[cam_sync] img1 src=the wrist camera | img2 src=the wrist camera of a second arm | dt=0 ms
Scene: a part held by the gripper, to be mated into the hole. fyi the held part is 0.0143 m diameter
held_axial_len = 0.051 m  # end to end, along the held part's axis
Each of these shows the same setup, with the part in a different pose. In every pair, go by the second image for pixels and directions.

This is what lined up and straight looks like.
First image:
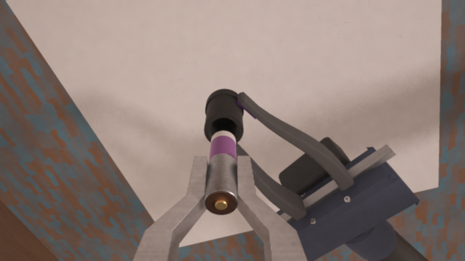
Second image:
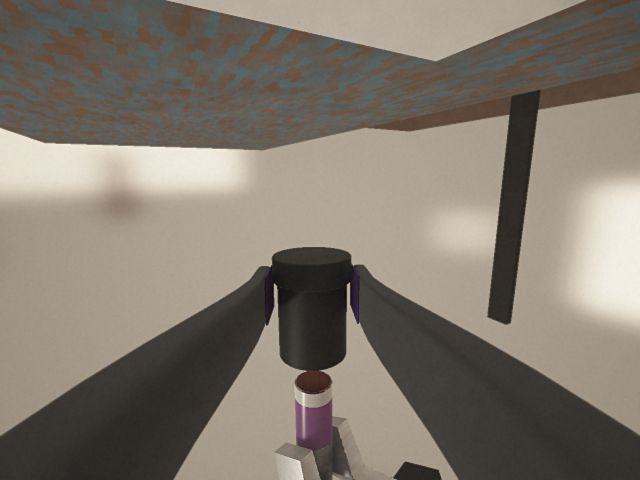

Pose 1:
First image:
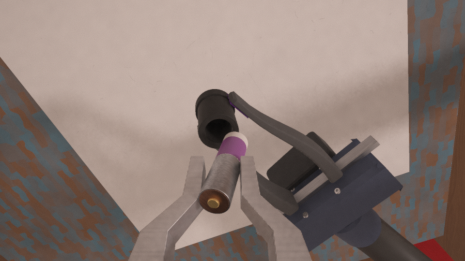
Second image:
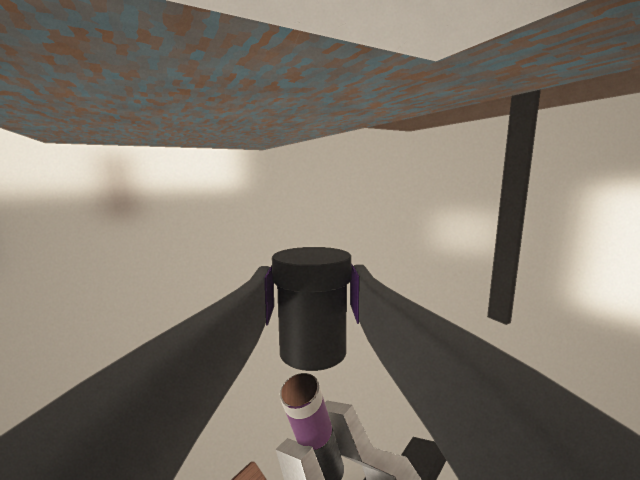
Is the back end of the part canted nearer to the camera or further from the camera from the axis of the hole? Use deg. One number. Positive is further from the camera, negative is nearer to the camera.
14.3

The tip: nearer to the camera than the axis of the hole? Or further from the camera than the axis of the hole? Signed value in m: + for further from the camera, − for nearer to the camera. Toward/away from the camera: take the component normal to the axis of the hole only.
-0.007
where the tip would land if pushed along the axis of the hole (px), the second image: (298, 364)
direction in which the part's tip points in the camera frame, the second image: [-0.21, -0.88, -0.42]

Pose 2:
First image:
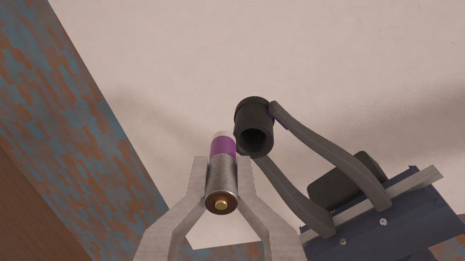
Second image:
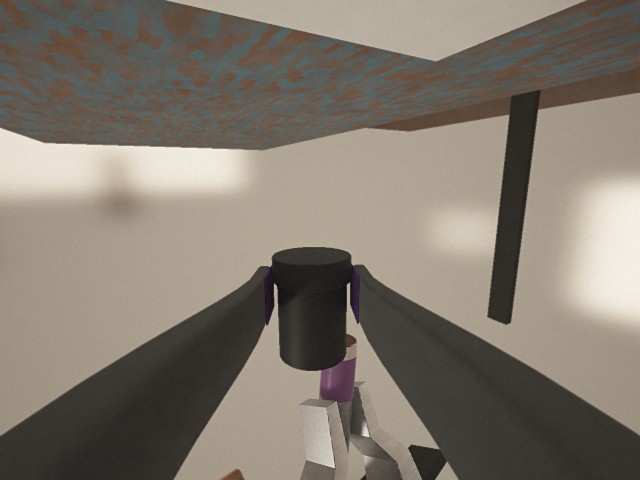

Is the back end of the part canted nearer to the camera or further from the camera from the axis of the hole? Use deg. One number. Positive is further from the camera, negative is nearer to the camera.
-4.6

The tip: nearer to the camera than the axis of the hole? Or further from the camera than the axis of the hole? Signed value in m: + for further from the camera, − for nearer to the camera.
0.013
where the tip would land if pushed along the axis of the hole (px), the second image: (340, 334)
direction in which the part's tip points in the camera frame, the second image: [0.07, -0.99, -0.10]
